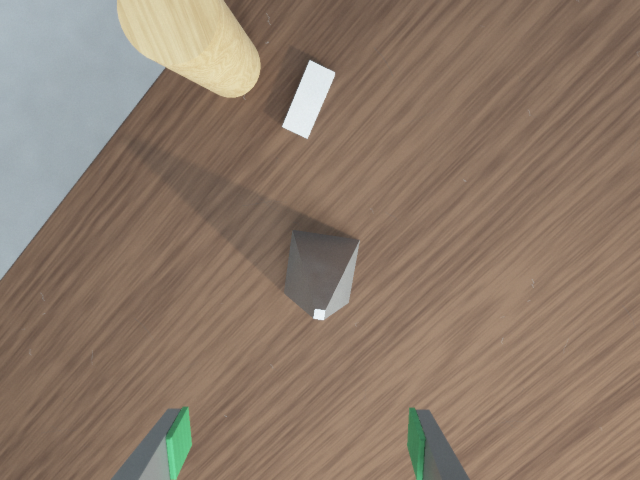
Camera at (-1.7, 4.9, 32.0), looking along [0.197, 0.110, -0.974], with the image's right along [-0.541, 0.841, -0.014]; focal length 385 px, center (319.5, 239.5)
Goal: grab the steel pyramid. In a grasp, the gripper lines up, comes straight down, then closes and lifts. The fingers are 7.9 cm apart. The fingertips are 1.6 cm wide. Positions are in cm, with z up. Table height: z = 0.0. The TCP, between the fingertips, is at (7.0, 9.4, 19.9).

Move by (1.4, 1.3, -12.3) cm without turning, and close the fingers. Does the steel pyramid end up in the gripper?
No.

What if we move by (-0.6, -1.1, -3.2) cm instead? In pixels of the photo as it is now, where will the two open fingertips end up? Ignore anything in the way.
(200, 352) and (380, 352)

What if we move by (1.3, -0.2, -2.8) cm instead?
(194, 399) and (373, 400)
